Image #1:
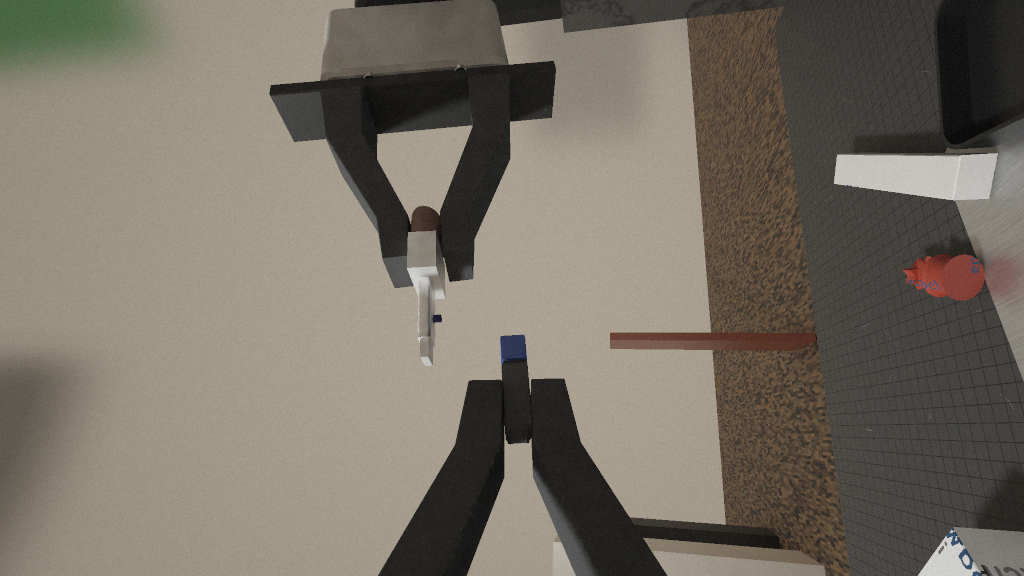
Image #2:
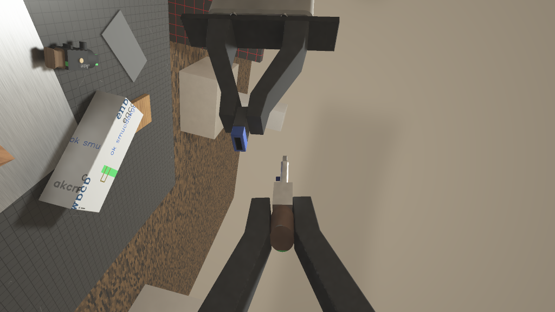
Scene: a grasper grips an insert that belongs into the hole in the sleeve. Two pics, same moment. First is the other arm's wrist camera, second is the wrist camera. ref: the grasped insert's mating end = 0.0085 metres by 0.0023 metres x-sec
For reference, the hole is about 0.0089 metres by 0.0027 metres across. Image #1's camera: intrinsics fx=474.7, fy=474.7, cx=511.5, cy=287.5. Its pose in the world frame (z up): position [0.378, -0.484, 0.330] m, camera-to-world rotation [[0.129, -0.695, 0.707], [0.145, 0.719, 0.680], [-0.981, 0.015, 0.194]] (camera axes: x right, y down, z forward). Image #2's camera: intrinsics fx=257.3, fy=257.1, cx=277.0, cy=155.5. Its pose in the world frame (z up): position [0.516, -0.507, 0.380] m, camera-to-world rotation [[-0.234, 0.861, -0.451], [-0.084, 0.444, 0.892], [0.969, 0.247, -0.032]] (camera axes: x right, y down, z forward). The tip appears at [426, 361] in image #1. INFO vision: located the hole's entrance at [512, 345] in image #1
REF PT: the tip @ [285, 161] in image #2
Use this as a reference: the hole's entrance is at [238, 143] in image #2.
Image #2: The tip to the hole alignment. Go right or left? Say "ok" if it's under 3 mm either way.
Left
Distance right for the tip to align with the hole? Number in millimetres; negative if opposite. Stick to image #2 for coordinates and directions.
-25.6
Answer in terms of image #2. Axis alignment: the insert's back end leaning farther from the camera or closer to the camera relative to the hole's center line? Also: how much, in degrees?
Closer, 6.5 degrees
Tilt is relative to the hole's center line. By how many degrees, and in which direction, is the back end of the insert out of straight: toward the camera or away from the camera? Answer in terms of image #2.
6.5°, toward the camera
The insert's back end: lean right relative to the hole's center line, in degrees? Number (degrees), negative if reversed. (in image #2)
-0.6
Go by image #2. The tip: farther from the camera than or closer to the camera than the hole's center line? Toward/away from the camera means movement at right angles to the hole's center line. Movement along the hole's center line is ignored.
Farther
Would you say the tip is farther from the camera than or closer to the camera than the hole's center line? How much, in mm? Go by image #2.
Farther, 7.0 mm
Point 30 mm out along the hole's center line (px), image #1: [505, 254]
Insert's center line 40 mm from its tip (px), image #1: [427, 241]
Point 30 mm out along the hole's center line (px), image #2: [228, 193]
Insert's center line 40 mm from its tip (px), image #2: [282, 226]
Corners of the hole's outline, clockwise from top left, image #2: [234, 137], [239, 138], [242, 149], [237, 149]
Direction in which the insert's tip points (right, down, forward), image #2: [0.05, -0.68, 0.73]
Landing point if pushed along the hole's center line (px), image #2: [285, 158]
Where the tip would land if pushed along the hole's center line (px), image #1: [426, 368]
